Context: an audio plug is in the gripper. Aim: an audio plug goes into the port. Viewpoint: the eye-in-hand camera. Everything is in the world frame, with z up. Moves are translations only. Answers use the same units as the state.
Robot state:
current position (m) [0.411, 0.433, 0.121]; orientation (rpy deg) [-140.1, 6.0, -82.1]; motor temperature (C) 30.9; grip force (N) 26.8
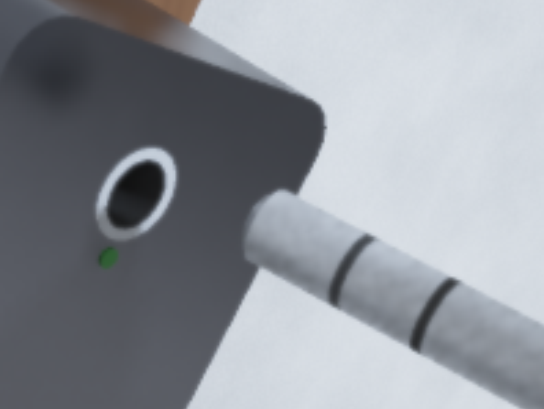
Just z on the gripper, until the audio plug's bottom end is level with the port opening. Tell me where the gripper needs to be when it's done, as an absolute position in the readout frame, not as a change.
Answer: [0.411, 0.433, 0.108]
